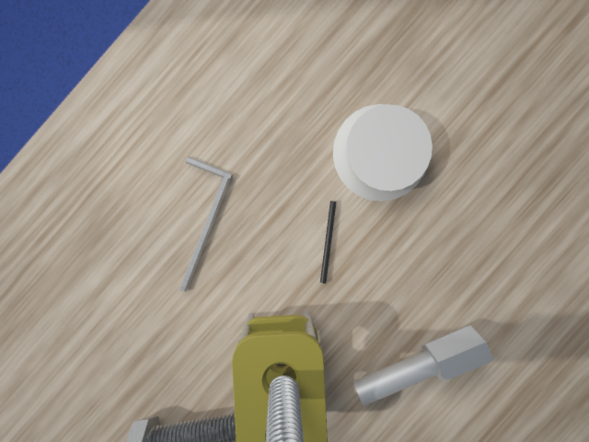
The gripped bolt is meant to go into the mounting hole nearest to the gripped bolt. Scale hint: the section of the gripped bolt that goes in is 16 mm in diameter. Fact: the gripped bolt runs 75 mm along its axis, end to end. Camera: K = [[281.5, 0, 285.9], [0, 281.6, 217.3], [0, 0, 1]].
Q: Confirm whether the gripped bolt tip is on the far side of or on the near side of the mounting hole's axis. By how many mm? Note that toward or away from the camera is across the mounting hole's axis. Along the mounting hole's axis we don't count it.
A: 2 mm to the far side
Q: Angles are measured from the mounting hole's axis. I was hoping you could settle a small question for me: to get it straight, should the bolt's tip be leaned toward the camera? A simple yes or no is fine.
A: No
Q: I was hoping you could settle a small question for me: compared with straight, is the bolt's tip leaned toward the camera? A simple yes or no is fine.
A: Yes
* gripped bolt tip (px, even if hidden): (283, 388)
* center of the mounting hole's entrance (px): (281, 380)
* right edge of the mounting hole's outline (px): (296, 381)
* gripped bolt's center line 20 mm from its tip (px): (284, 419)
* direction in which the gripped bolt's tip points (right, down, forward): [-0.02, -0.09, 1.00]
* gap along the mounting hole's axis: 3 mm
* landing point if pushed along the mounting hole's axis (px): (283, 384)
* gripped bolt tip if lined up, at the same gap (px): (281, 384)
